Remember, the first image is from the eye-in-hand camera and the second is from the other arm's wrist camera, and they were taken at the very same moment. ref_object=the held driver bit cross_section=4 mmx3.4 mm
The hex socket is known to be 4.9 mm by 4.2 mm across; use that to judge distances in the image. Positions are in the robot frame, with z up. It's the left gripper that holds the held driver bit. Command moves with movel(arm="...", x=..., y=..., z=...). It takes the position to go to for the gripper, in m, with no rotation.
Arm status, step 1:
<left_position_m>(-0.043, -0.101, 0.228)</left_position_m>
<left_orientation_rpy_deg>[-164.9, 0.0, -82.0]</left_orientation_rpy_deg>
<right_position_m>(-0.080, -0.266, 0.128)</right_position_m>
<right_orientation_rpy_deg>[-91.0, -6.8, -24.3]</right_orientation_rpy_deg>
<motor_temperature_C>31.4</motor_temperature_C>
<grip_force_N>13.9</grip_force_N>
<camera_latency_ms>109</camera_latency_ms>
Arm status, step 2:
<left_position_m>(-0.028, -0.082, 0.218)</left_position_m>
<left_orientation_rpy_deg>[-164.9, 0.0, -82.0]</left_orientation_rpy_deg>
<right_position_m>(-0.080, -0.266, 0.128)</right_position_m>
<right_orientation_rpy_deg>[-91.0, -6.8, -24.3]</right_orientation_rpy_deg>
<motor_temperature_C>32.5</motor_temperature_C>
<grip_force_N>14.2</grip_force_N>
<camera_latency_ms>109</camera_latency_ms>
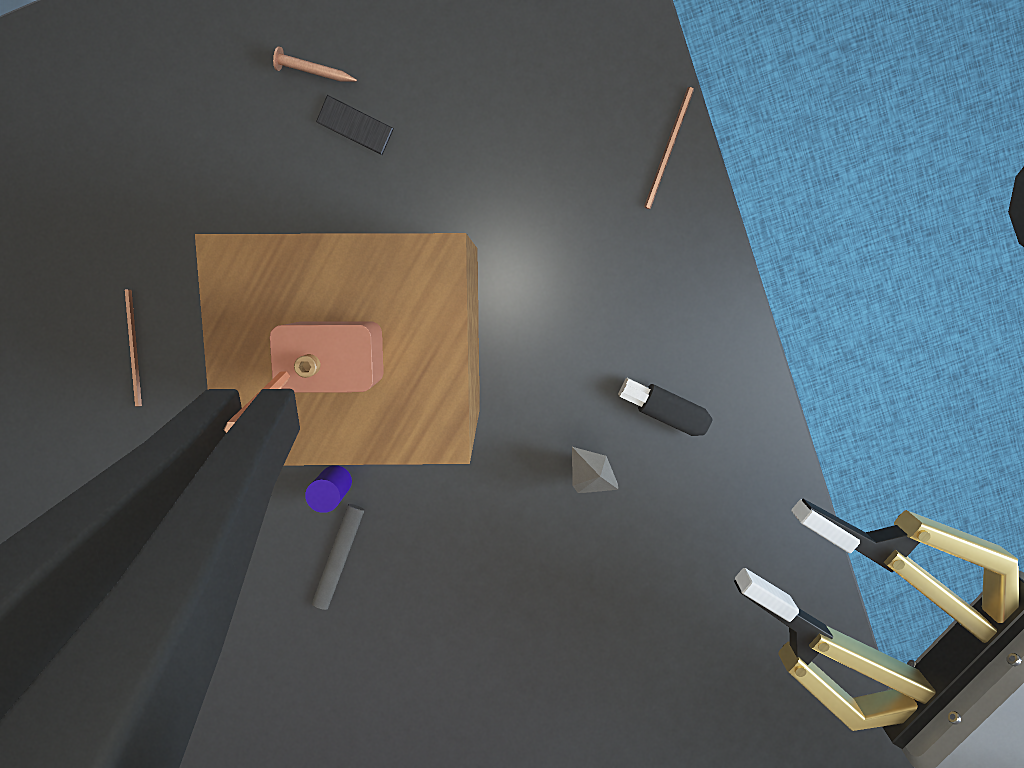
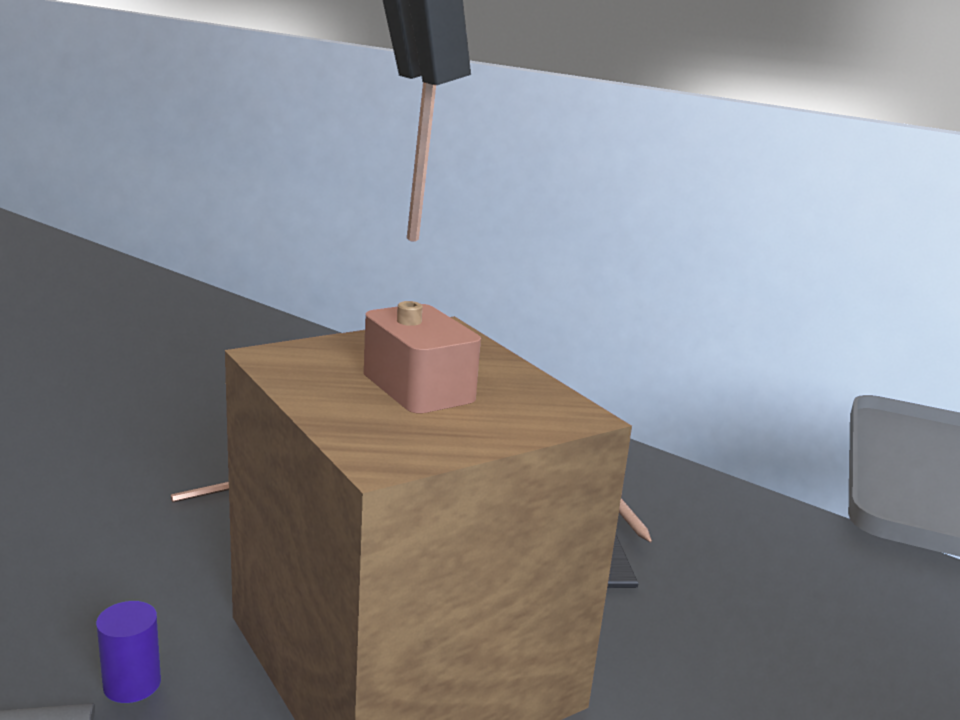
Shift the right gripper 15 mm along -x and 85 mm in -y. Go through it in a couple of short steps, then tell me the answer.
Now at (-0.080, -0.266, 0.128)
Move by (-0.015, -0.085, 0.000)
x: -0.080 - 0.015 = -0.095
y: -0.266 - 0.085 = -0.351
z: 0.128 + 0.000 = 0.128
Answer: movel(arm="right", x=-0.095, y=-0.351, z=0.128)

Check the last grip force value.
14.2 N

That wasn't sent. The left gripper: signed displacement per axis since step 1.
(0.015, 0.019, -0.010)
